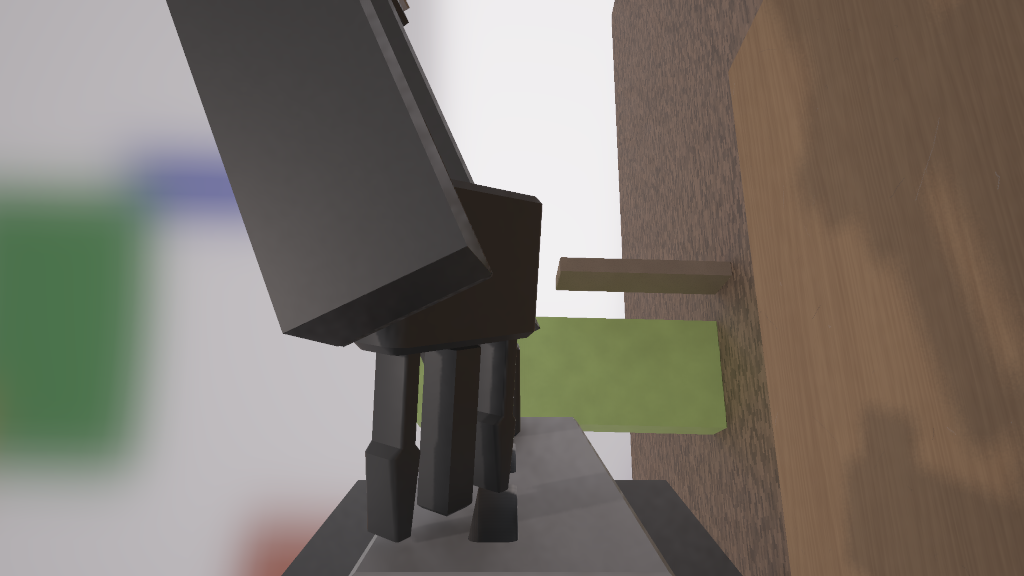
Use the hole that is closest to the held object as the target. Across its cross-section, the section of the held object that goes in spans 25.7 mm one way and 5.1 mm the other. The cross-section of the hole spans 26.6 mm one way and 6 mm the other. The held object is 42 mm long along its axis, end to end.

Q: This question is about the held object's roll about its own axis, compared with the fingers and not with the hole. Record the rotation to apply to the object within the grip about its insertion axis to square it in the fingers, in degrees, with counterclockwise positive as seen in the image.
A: +23°
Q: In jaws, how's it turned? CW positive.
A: +23°
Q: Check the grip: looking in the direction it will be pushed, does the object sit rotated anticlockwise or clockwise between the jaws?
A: It sits rotated clockwise between the jaws.
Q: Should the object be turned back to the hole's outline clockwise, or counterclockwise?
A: counterclockwise
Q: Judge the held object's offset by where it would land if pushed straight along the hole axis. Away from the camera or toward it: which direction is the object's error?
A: Toward the camera.
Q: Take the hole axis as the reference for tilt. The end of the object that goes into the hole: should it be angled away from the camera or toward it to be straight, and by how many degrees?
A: Toward the camera, 6°
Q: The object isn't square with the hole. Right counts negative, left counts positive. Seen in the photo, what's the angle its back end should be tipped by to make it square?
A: 3°
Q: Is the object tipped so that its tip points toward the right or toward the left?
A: Its tip points toward the left.
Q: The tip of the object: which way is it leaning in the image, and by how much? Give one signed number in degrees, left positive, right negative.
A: 3°
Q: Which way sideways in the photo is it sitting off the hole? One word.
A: left
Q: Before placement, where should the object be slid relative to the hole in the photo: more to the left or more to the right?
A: It should be slid more to the right.
